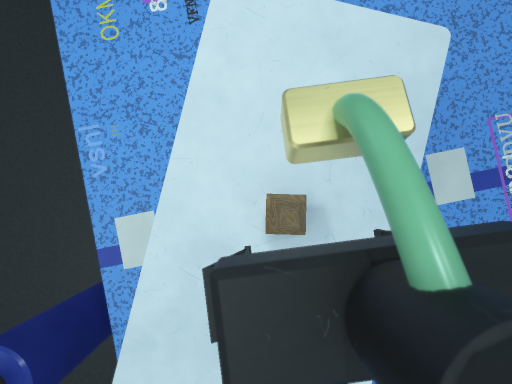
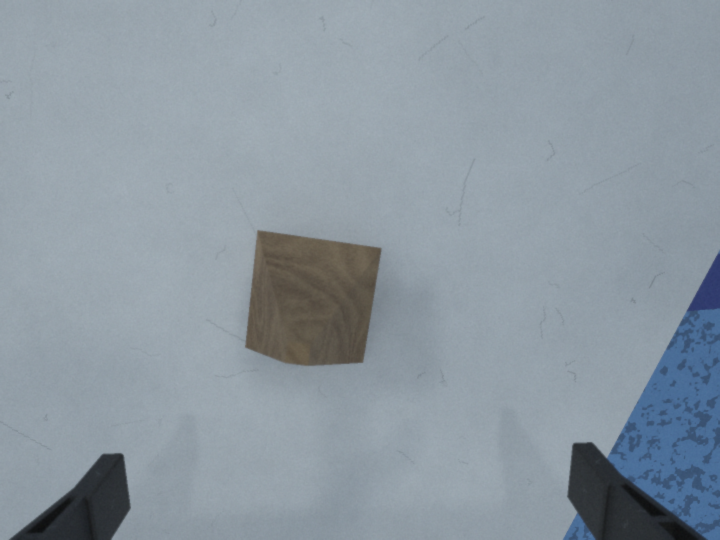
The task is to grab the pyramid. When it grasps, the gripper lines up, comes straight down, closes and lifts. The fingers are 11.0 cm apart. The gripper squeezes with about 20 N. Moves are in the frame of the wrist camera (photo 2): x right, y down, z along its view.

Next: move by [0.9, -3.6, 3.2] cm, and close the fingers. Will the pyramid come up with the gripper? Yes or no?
Yes

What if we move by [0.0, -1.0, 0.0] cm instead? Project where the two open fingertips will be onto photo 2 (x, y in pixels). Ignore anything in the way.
[128, 441] and [568, 431]

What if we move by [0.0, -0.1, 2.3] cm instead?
[165, 442] and [535, 433]

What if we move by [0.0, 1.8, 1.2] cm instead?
[150, 526] and [549, 515]
